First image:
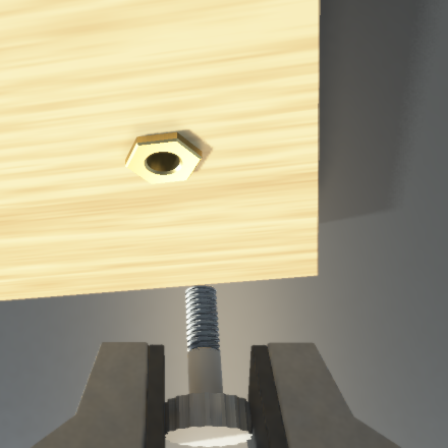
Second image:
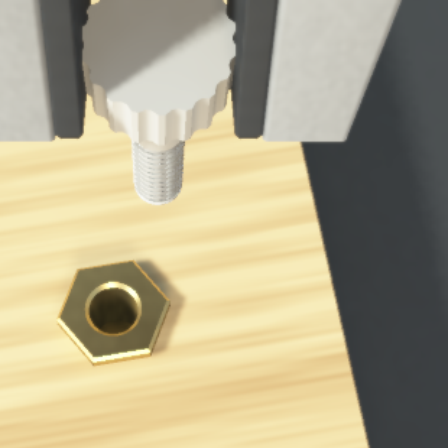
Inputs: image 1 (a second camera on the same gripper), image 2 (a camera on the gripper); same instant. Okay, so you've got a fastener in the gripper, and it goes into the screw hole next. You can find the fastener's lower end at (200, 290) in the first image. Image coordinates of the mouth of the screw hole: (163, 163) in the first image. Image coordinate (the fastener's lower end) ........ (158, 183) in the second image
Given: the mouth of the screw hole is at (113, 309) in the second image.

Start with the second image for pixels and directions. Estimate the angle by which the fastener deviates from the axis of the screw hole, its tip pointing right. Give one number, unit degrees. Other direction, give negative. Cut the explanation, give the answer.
0

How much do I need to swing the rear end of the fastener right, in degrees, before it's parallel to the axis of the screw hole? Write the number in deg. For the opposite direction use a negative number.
0

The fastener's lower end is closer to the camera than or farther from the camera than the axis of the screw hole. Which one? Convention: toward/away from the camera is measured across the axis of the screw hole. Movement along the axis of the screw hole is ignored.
Farther

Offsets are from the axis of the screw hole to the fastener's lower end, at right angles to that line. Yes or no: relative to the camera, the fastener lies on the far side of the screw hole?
Yes

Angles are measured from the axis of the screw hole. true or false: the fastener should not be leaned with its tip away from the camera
true

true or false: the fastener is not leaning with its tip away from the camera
false

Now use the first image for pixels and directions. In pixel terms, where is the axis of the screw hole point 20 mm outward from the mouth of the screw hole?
(163, 259)

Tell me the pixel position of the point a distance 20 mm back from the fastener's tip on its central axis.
(208, 436)

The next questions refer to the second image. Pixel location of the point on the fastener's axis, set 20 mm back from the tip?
(158, 42)

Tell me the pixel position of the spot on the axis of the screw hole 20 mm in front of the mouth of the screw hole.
(103, 231)

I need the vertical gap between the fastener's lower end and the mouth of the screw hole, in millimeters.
26.3 mm

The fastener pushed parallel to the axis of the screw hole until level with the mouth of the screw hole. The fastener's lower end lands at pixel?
(158, 296)

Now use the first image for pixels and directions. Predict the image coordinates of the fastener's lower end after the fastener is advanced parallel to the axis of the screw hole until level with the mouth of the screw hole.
(194, 157)
